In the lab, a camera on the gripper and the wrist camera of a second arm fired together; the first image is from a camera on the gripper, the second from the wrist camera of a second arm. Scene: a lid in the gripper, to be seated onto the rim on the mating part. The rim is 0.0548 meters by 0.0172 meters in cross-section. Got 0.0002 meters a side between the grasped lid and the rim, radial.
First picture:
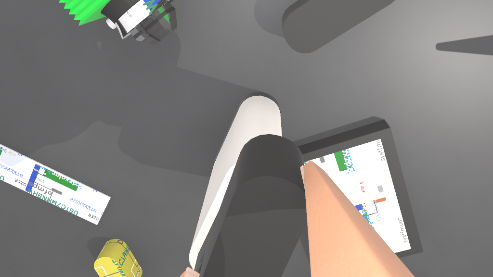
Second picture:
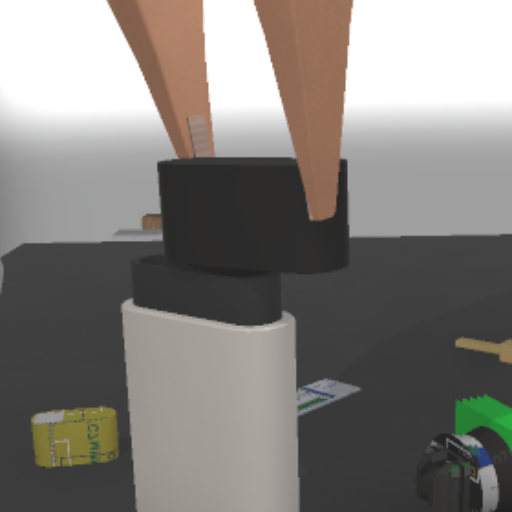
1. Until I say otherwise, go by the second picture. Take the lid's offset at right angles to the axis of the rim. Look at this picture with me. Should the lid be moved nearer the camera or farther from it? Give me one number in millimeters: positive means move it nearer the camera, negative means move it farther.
-12.9 mm
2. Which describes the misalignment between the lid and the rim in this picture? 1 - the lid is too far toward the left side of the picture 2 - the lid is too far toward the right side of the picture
2
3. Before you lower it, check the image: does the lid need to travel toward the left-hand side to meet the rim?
Yes
